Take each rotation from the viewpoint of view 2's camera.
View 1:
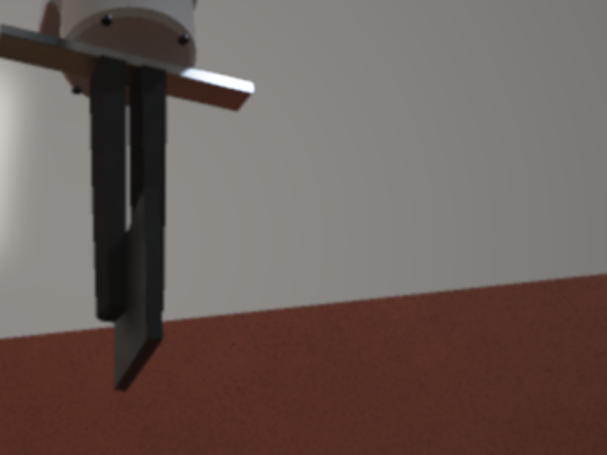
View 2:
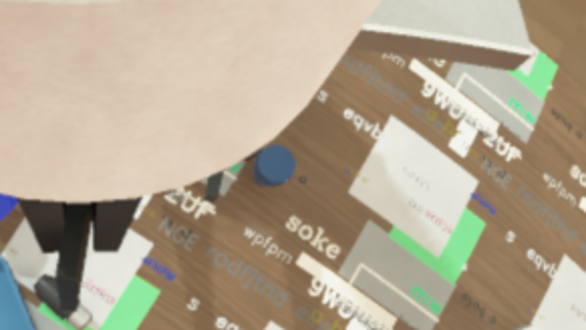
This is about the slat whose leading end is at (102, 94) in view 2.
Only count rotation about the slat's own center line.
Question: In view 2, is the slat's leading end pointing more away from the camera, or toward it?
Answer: away
